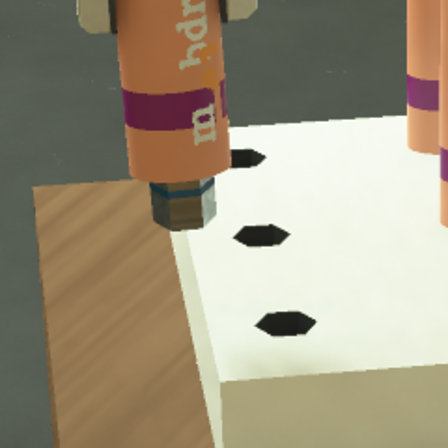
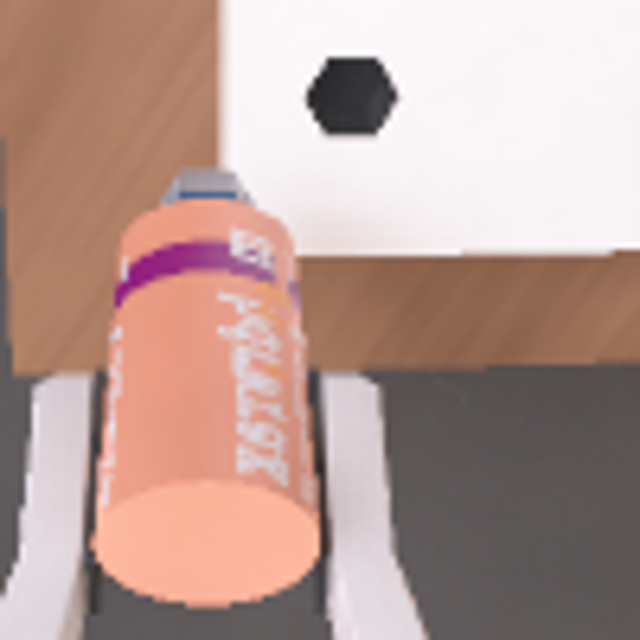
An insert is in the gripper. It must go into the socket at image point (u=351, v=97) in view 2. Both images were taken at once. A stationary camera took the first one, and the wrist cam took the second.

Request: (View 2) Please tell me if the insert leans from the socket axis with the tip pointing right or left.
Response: Right
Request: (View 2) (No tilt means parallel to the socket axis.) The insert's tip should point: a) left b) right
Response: a
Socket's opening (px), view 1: (286,323)
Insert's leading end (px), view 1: (185,219)
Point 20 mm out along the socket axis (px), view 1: (282,204)
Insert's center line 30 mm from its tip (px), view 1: (168,28)
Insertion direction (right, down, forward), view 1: [0.02, 0.87, 0.50]
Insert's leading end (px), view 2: (207,211)
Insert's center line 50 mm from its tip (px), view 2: (207,523)
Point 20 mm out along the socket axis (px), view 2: (375,179)
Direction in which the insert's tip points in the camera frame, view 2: [0.00, -0.39, 0.92]
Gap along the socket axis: 20.1 mm
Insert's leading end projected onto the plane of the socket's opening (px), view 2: (199,126)
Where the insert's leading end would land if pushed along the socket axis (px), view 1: (191,339)
